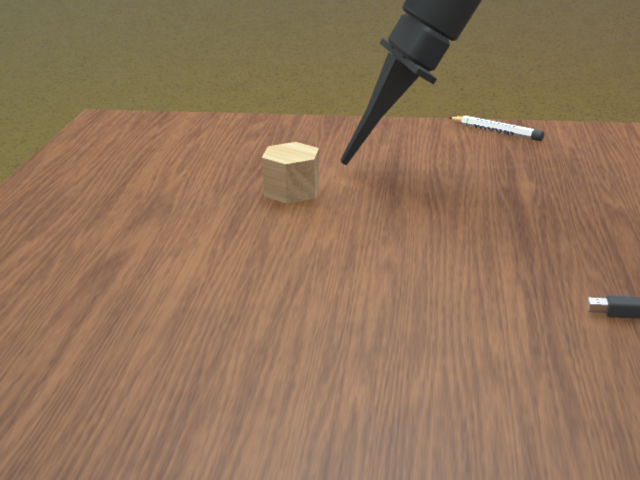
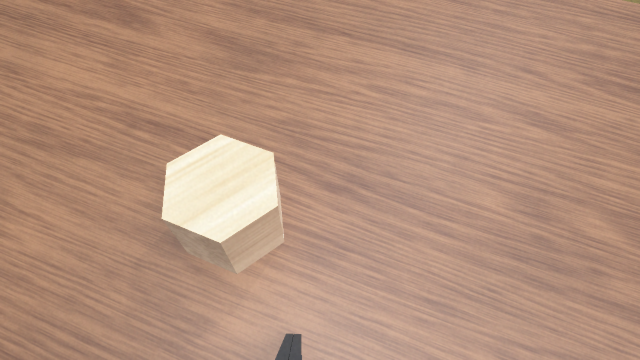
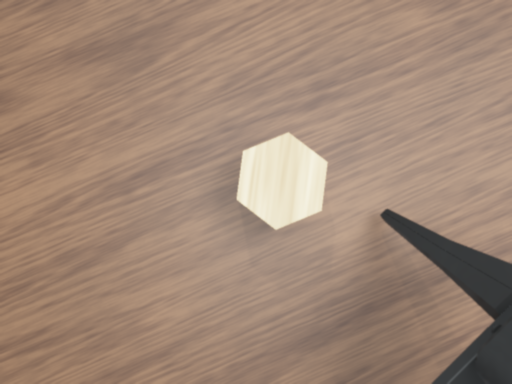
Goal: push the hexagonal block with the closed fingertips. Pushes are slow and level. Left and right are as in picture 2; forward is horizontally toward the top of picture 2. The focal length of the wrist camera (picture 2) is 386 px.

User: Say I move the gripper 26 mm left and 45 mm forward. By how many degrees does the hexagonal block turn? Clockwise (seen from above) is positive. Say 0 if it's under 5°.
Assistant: 0
